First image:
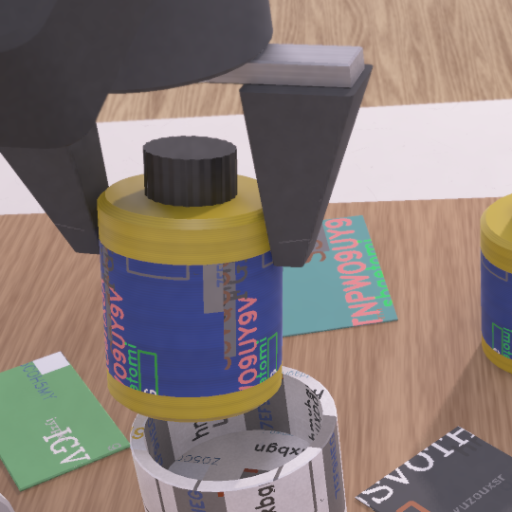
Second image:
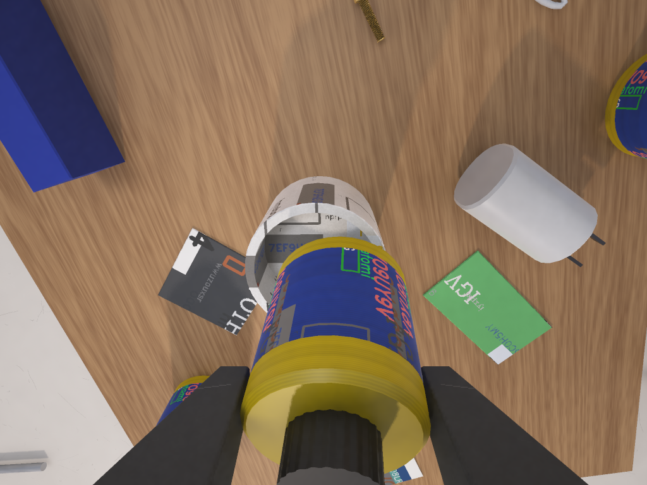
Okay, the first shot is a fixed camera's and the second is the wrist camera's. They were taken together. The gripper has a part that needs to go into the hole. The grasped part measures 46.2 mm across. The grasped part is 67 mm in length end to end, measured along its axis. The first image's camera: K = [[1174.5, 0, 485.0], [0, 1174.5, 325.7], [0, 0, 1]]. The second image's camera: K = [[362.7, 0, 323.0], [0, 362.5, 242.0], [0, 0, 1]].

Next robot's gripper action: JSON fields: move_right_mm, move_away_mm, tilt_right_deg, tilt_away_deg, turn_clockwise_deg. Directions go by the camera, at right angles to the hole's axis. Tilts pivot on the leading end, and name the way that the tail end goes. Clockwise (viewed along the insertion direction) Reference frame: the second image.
{"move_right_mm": -9.4, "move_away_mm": 0.2, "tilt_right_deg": 2, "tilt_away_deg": -12, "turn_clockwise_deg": 0}
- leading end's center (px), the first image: (196, 386)
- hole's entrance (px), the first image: (234, 421)
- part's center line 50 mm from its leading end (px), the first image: (191, 211)
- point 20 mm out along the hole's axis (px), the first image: (224, 363)
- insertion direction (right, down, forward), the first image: [0.01, 0.83, 0.56]
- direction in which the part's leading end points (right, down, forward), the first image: [-0.07, 0.92, 0.39]
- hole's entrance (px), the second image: (316, 272)
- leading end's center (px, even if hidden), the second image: (340, 286)
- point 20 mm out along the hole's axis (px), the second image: (313, 298)
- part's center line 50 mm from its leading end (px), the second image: (334, 417)
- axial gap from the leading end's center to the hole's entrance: 11.2 mm
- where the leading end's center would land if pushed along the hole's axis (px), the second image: (340, 272)
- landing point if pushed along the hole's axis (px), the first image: (202, 418)
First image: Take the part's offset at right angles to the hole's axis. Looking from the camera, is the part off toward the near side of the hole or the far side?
Far side
